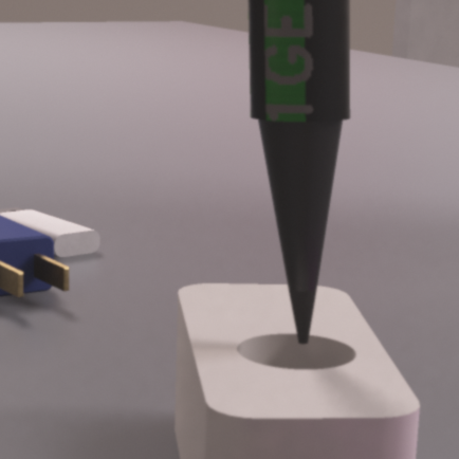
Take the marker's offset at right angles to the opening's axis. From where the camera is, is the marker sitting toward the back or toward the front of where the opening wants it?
back

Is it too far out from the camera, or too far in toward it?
Too far out from the camera, 1 mm.

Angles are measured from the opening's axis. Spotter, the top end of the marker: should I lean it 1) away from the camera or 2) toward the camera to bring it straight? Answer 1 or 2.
2

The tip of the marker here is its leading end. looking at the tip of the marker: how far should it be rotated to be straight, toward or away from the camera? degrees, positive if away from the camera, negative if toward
+4°

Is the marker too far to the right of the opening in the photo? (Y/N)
Y

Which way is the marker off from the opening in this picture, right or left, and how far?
Right, 1 mm

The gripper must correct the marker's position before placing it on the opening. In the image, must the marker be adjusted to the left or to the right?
To the left

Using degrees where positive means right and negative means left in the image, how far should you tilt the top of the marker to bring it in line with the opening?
4°

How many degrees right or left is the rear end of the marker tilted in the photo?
4° left.
